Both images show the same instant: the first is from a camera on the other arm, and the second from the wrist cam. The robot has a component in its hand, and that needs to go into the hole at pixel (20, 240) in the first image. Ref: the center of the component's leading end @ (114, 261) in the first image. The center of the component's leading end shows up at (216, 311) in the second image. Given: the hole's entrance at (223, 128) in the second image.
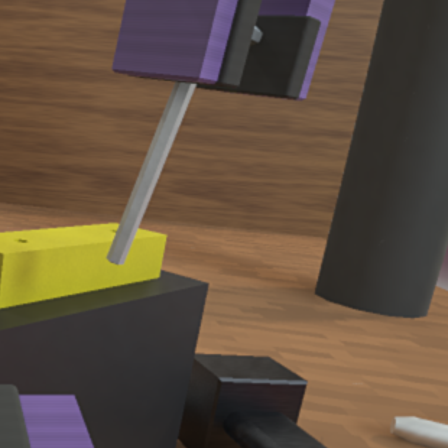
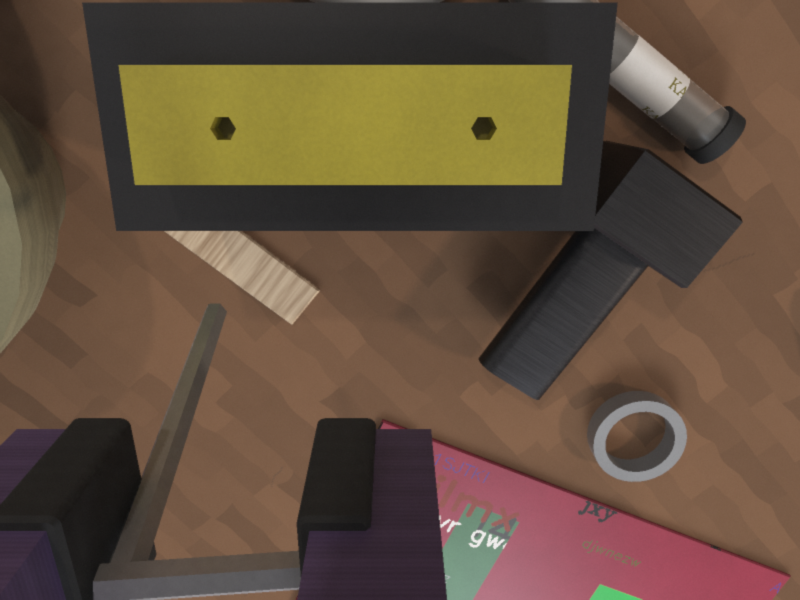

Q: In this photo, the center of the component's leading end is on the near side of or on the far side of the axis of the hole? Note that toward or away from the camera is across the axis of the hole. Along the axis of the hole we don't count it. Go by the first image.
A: near side
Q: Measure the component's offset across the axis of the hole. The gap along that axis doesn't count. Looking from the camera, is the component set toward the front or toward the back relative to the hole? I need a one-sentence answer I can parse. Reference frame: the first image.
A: It is set toward the front.
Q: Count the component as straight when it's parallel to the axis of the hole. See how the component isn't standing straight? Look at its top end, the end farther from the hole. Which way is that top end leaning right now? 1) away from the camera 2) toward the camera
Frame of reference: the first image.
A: 2
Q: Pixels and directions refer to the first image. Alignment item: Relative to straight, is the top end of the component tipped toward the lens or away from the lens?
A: The top end is tipped 3° toward the lens.
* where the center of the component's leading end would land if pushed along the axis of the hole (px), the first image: (112, 272)
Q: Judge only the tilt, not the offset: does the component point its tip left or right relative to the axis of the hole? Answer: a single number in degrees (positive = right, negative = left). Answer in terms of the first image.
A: -11
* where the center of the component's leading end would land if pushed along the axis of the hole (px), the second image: (219, 306)
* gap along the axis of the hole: 2.7 mm
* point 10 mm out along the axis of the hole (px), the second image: (206, 131)
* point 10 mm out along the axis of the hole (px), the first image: (25, 207)
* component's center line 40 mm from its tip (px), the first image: (177, 104)
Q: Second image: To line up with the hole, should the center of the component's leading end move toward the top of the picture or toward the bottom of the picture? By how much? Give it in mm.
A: up, 35.1 mm
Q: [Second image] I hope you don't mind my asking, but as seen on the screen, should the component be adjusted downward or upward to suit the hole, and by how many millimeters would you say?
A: Upward, 35.1 mm
